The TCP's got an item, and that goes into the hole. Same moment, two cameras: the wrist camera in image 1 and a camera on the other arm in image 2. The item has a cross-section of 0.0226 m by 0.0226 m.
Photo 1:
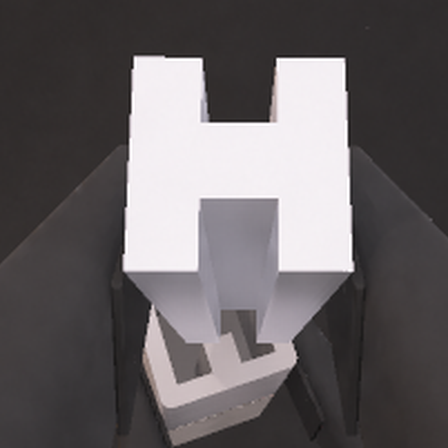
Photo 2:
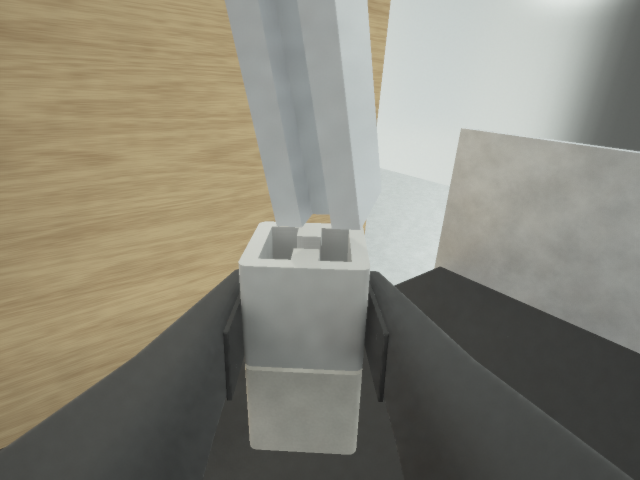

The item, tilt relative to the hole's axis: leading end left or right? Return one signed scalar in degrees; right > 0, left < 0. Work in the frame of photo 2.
10
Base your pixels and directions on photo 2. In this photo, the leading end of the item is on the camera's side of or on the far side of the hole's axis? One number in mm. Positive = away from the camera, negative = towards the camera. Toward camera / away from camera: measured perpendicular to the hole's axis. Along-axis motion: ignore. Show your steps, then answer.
Photo 2: leading end at (331, 207), hole at (307, 242)
Photo 1: leading end at (238, 291), hole at (210, 318)
Let g be the gap along the axis, d the offset away from photo 2's camera, and s the offset to the right in photo 2
s ≈ 6.3 mm
In photo 2 it looks 9.5 mm out along the axis: 0.92 g + 0.38 d - 0.01 s = 9.5
In photo 1 it looks 7.4 mm out along the axis: 0.28 g + 0.77 d + 0.57 s = 7.4
Solving: g = 9.8 mm, d = 1.4 mm
Final answer: 1.4
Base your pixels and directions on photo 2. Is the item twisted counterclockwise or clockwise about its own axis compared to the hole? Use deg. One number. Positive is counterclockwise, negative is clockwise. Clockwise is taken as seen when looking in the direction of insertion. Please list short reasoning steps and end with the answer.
Across its leading end, its midline runs from (293, 206) to (371, 208)
Matched to the hole, that would run from (290, 212) to (373, 202)
So it's rolled about 19° clockwise
Final answer: -19
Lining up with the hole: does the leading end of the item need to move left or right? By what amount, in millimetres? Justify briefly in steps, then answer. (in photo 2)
Leading end at (331, 207), hole at (307, 242)
Gap along the axis ≈ 9.8 mm
Pushed straight in, it lands at (330, 240)
Its miss has a component of 22.4 px right
Scale that way ≈ 3.57 px/mm
Offset = 22.4 / 3.57 = 6.3 mm
Final answer: left, 6.3 mm
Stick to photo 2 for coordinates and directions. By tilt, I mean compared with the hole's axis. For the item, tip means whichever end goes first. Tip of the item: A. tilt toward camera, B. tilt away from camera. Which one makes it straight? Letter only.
A
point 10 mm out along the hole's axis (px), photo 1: (214, 305)
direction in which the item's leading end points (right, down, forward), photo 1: [-0.02, 0.34, 0.94]
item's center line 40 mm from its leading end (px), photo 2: (307, 45)
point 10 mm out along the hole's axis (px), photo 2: (308, 208)
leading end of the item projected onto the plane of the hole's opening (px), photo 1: (233, 303)
